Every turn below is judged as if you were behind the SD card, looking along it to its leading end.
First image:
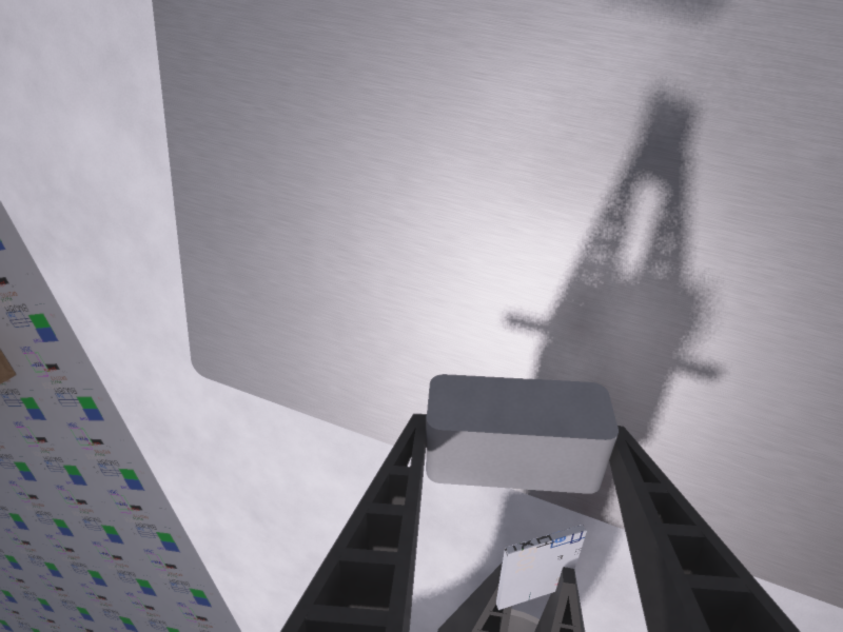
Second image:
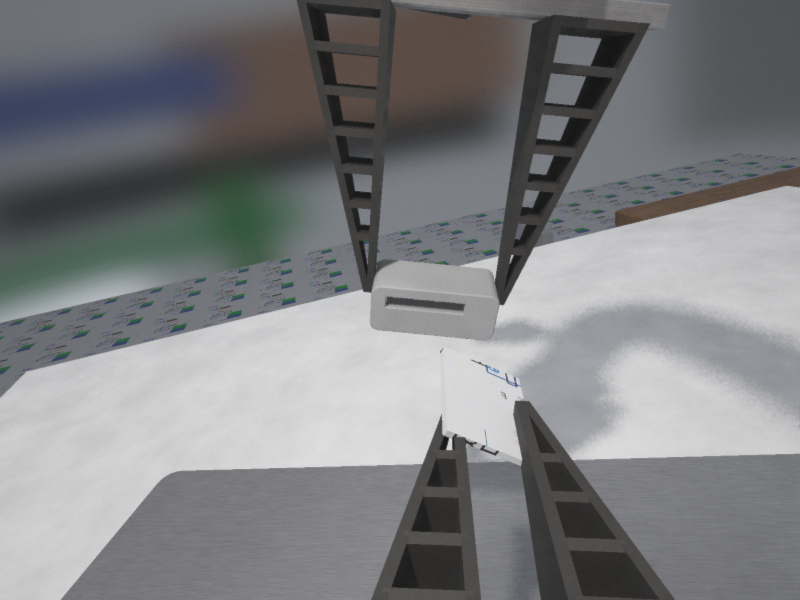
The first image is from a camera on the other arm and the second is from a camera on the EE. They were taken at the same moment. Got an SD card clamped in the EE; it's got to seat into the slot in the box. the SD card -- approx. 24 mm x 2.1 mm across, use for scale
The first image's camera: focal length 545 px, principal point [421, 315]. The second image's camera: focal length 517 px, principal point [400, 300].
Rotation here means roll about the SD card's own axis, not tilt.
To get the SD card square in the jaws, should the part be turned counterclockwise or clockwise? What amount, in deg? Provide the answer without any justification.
27° counterclockwise
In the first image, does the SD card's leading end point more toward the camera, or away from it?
Toward
